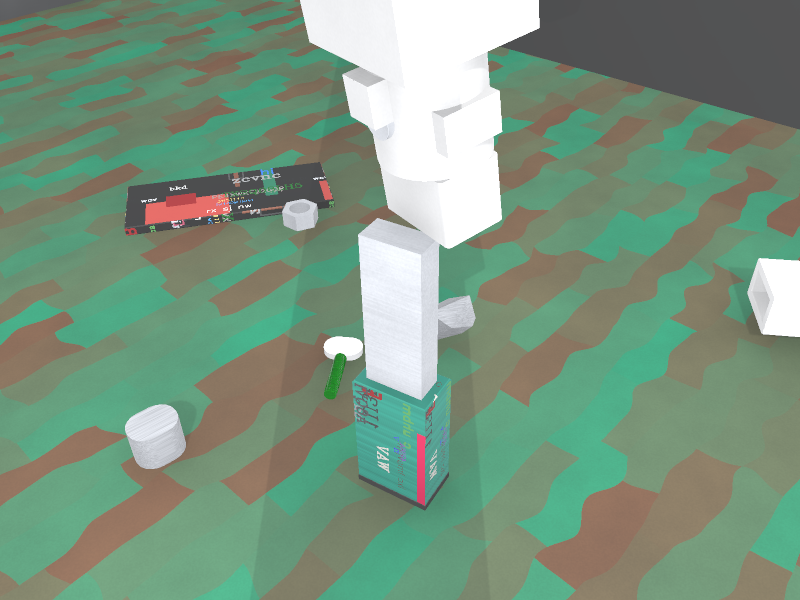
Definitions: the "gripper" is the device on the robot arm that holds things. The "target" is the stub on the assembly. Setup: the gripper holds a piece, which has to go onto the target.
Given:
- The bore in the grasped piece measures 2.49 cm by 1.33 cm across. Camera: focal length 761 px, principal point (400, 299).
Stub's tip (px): (398, 235)
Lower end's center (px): (443, 213)
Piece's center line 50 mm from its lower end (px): (424, 66)
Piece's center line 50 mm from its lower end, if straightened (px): (446, 61)
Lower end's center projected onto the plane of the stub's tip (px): (443, 218)
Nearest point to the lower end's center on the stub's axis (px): (398, 230)

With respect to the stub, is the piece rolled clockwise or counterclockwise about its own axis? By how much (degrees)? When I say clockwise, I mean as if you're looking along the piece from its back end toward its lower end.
Clockwise, 24°

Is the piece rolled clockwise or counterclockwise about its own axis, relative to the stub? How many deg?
Clockwise, 24°

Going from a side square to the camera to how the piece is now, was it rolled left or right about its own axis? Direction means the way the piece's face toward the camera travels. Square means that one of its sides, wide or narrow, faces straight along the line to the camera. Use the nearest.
Right

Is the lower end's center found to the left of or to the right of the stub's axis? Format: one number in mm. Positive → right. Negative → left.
14

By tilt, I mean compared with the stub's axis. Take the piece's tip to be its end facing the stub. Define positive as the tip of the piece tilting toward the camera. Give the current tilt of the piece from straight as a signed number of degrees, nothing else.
-3

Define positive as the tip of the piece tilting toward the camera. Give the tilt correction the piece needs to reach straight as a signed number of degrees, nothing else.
3

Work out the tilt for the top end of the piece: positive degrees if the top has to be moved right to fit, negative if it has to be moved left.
+7°

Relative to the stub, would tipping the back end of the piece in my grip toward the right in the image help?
Yes

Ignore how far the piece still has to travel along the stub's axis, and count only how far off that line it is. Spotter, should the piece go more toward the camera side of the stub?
Yes
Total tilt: 8°
